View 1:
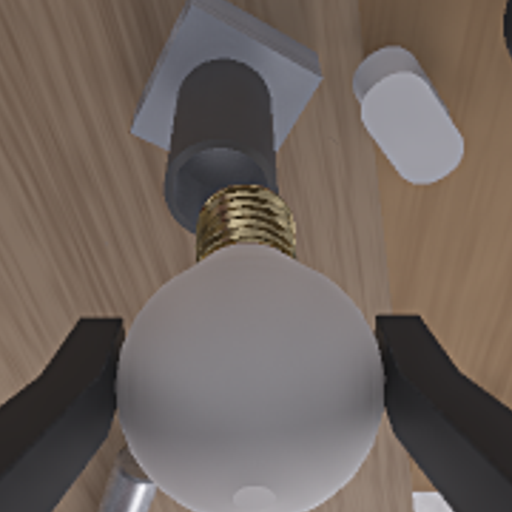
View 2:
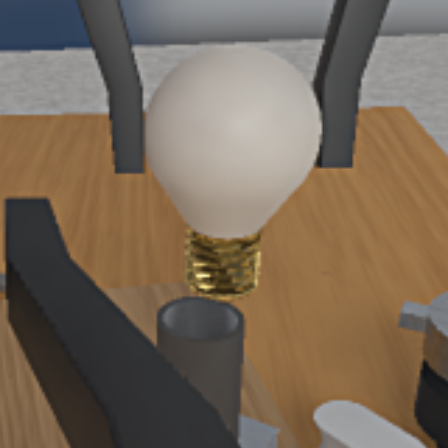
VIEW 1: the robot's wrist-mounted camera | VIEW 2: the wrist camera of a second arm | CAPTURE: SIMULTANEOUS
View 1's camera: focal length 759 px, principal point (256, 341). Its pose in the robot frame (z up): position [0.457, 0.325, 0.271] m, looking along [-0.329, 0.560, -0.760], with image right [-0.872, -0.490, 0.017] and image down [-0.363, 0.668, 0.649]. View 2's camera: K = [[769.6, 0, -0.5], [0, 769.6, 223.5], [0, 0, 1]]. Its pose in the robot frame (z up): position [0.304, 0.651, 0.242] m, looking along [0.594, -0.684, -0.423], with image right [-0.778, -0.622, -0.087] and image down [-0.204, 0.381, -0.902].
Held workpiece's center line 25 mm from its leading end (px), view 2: (223, 222)
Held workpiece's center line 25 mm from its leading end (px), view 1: (247, 283)

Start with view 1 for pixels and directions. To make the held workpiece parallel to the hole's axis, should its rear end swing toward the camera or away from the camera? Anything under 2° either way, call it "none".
Toward

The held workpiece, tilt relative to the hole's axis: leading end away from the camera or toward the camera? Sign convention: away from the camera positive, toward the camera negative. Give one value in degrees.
-4

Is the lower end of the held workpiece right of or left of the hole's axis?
Right

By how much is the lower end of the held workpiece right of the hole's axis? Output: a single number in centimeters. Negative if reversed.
0.7
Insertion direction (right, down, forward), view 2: [0.09, 0.90, 0.42]
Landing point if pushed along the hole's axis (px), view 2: (218, 319)
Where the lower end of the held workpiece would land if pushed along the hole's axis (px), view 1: (244, 193)
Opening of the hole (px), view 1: (221, 192)
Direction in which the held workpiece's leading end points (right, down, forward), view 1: [-0.03, -0.70, 0.72]

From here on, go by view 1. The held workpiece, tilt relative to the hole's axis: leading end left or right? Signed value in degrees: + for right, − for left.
-1
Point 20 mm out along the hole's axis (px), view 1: (219, 230)
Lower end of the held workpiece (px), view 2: (220, 282)
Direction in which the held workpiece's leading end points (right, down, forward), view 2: [0.08, 0.87, 0.48]
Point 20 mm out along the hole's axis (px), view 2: (201, 271)
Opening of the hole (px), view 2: (200, 318)
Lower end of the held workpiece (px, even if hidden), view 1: (245, 223)
